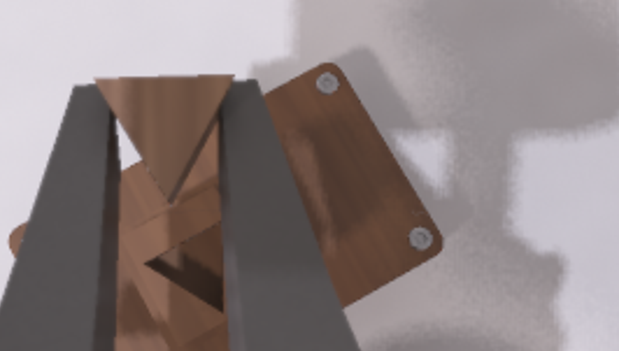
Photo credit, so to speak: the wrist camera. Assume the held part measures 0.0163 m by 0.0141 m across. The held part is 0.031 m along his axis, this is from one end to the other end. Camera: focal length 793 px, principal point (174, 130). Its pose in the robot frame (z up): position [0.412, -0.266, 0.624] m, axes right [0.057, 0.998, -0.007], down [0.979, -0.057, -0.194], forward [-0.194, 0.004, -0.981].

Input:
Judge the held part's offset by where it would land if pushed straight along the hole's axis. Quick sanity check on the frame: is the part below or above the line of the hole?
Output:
Above
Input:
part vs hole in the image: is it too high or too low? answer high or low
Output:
high
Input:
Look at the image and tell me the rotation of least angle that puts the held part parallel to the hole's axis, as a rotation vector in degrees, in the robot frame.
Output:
[0, -4, 0]
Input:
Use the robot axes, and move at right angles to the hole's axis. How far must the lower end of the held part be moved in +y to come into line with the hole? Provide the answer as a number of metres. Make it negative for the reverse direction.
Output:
0.004
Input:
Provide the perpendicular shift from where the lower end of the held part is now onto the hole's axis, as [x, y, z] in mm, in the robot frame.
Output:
[17.5, 3.6, 0.0]
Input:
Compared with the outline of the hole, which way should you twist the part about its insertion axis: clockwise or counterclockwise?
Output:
Twist it counterclockwise.
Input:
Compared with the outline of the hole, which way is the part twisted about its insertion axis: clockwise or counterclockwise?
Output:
It's twisted clockwise.
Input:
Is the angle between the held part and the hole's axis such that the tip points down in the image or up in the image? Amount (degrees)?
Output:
Up, 4°
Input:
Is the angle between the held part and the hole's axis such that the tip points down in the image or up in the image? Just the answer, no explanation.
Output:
Up
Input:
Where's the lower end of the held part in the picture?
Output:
(169, 145)
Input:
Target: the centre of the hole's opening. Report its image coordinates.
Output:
(196, 265)
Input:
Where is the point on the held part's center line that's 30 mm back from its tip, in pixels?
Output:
(165, 117)
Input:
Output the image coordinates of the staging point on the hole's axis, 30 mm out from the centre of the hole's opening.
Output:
(201, 259)
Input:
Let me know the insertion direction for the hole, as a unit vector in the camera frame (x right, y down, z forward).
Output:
[0.01, 0.19, 0.98]
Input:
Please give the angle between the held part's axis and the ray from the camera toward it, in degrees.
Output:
6°
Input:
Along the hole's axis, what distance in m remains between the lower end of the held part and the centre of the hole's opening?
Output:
Can't tell exactly from nearly end-on: about 0.021 to 0.036 m. A side view would settle it.
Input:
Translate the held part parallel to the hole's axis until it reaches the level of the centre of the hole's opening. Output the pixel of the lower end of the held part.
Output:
(171, 169)
